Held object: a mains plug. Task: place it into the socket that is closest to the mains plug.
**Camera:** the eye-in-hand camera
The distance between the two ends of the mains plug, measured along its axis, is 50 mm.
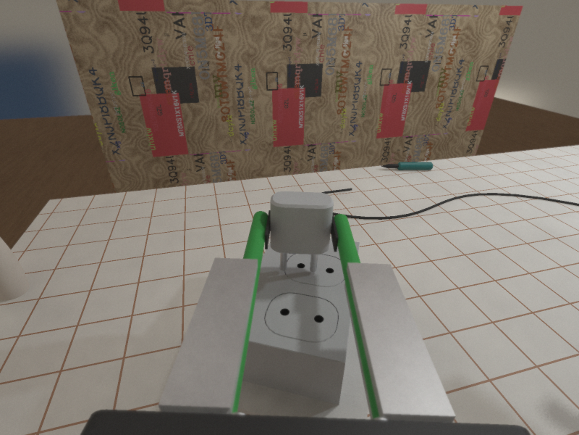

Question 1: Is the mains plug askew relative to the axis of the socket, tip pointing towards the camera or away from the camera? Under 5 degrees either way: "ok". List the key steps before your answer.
If it were straight, the mains plug would be seen about 50° from end-on
It's seen about 53° from end-on
Its back end leans 53 - 50 = 3° away from the camera, so its tip points towards the camera
=> ok

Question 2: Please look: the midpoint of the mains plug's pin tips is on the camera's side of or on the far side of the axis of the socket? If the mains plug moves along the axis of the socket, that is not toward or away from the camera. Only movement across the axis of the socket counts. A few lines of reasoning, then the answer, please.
Tip at (298, 269), socket at (315, 268)
Gap along the axis ≈ 2.0 mm
Pushed straight in, it lands at (298, 272)
Its miss has a component of 4.9 px towards the camera
Scale that way ≈ 1.02 px/mm
Offset = 4.9 / 1.02 = 4.8 mm
=> Camera's side

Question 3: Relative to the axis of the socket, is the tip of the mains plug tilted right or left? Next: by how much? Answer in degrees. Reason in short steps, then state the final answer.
Tip at (298, 269)
30 mm back along its center line: (300, 228)
If it were straight, that would be at (299, 230)
The difference has a component of 1.1 px right
At about 1.7 px/mm, that's 1.1 / 1.7 = 0.6 mm
Its back end leans asin(0.6 / 30) = 1° that way, so its tip points left
=> Left, 1 degree

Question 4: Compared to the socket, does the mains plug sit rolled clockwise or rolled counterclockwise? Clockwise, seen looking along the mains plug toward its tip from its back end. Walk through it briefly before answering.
Across its tip, its midline runs from (279, 269) to (316, 270)
Matched to the socket, that would run from (280, 266) to (316, 273)
So it's rolled about 13° counterclockwise
=> Counterclockwise

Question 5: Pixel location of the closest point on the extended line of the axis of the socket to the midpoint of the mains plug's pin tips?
(315, 265)
